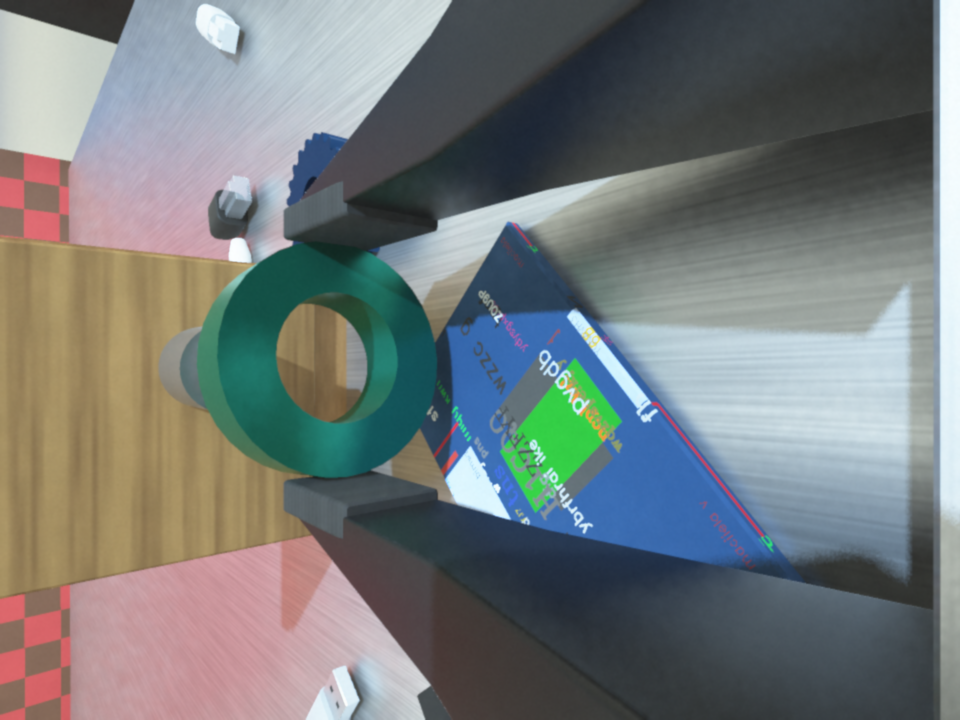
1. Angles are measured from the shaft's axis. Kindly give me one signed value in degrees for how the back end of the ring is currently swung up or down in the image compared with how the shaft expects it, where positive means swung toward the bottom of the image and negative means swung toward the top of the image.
-6°
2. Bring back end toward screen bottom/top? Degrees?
Toward screen bottom, 6°
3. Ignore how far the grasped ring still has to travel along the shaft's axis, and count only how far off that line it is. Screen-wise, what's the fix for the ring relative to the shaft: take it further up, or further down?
Take it further down on the screen.
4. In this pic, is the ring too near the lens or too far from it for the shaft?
Too far
